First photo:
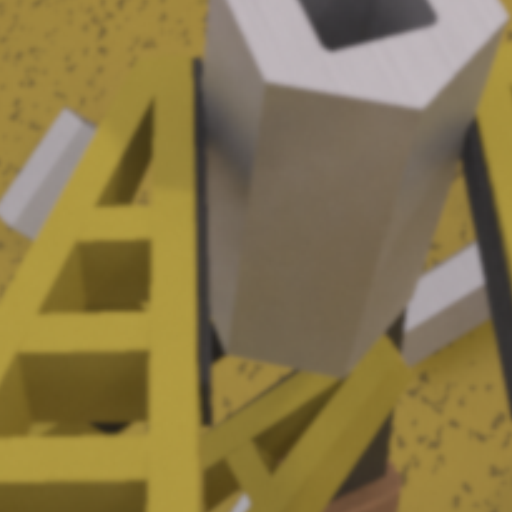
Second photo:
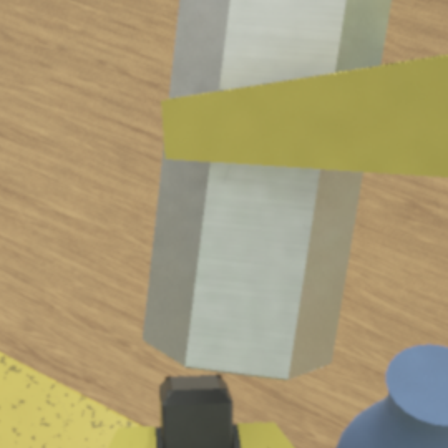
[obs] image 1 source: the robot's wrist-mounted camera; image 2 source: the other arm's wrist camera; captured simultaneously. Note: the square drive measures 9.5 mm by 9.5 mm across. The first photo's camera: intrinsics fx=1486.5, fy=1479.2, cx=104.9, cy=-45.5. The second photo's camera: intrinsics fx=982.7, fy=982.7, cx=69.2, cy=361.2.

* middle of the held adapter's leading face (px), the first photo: (298, 278)
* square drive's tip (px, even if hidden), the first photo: (355, 250)
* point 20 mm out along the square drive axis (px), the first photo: (364, 133)
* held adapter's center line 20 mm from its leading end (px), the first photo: (319, 177)
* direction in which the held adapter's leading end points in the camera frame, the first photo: [0.00, 0.64, 0.77]
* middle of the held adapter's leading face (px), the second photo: (235, 353)
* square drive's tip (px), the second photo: (194, 382)
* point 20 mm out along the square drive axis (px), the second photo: (191, 236)
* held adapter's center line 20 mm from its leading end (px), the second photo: (257, 192)
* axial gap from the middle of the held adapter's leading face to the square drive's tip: 6.7 mm
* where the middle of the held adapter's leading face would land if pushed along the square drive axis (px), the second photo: (235, 403)
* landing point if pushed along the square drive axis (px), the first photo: (297, 314)
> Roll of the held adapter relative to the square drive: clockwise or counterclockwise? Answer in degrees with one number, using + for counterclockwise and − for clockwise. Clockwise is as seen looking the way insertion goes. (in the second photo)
-6
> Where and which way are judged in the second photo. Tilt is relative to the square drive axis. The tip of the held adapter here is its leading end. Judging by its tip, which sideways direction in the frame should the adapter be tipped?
Right
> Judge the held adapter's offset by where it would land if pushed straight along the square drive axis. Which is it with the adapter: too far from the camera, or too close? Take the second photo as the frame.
Too close to the camera, 9.4 mm.
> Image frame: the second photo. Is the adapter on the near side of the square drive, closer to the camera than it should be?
Yes
